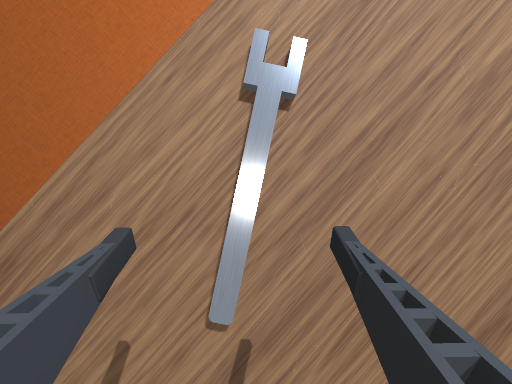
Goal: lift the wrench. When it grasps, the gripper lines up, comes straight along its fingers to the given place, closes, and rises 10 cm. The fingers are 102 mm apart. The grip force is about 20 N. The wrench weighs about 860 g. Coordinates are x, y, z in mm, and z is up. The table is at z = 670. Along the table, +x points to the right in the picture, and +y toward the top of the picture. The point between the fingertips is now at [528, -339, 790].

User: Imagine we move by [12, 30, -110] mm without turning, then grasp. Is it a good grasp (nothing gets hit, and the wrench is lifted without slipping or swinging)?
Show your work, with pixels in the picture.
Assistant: Open fingertips: [202, 187] and [305, 186]
Their height above the table: 9 mm
Way in: clear.
The fingers overlap it by 8 mm from their tips.
Width at the pads: 26 mm
Once gripped, the pads press on it about 10° from head-on.
Weight: about 860 g
Center of mass: [253, 164]
That's more twist than the pads can resist.
Answer: No.

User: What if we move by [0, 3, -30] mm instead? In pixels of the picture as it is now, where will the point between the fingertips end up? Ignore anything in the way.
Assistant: [237, 224]

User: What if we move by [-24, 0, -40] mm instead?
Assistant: [202, 227]

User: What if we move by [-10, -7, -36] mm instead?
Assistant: [223, 238]
